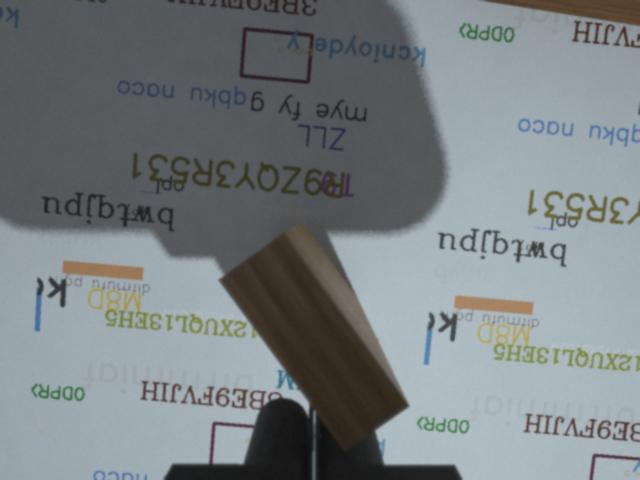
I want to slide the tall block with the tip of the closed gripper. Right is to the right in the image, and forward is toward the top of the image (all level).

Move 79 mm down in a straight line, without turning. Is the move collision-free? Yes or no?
No
